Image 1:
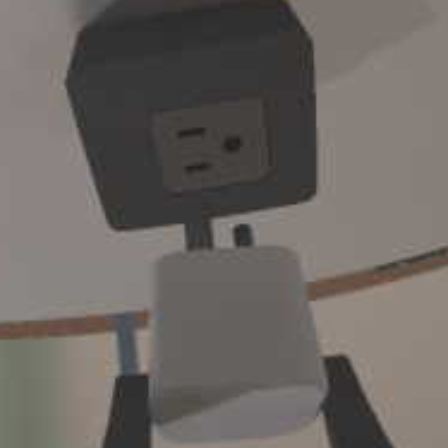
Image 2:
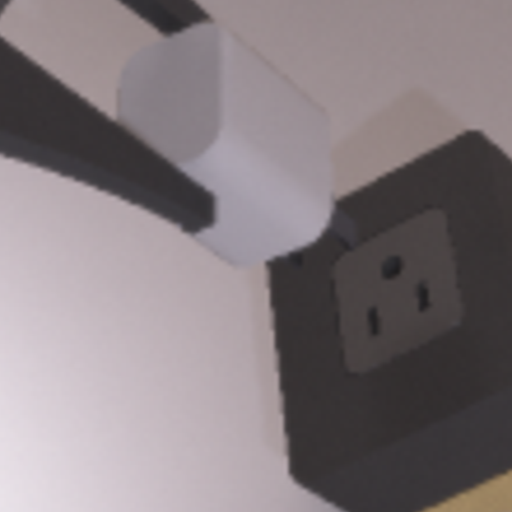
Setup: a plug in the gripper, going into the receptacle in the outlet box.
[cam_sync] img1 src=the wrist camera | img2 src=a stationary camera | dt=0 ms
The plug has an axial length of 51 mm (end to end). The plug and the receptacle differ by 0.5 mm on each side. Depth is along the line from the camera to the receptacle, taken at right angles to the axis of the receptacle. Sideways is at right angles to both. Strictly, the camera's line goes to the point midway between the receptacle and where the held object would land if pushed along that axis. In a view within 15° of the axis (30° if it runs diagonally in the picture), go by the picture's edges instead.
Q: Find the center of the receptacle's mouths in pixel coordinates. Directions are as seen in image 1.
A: [212, 147]
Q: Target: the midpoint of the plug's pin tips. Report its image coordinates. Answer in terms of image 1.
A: [218, 230]
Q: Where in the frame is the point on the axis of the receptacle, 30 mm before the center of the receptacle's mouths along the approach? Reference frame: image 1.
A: [224, 219]
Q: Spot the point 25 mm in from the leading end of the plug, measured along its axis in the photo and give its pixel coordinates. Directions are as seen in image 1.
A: [227, 312]
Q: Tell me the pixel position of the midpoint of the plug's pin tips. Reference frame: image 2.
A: [327, 226]
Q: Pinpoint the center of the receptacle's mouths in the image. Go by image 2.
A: [395, 289]
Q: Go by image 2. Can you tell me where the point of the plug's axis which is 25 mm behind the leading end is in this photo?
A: [252, 167]
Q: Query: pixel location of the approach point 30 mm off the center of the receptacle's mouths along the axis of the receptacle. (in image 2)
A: [310, 225]
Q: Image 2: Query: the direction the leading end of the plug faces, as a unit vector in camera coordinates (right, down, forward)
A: [0.45, 0.41, 0.80]
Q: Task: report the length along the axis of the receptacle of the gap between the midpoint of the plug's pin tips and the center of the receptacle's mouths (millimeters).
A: 30
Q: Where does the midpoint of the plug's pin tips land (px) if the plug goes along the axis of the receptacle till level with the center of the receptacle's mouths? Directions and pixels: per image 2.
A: [410, 289]
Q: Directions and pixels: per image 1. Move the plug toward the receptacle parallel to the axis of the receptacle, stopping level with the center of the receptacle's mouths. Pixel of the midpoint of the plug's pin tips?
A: [207, 158]
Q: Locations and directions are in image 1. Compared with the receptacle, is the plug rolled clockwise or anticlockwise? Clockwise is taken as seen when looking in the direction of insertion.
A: clockwise
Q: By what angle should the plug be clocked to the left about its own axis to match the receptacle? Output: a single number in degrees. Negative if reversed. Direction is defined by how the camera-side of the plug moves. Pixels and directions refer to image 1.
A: 7
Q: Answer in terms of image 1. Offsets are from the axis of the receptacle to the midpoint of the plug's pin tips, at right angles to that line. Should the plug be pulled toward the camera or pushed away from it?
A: pulled
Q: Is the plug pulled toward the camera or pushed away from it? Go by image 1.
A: pushed
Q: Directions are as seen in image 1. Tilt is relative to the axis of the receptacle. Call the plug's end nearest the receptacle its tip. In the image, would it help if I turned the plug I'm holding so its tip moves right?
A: No
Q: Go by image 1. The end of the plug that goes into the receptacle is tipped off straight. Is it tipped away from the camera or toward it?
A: toward
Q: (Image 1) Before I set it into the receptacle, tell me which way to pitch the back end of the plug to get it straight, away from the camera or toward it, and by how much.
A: Toward the camera by 2°
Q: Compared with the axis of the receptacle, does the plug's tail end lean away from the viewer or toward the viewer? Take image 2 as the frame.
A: toward
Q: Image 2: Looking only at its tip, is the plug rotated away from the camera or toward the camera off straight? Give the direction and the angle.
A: Away from the camera, 2°
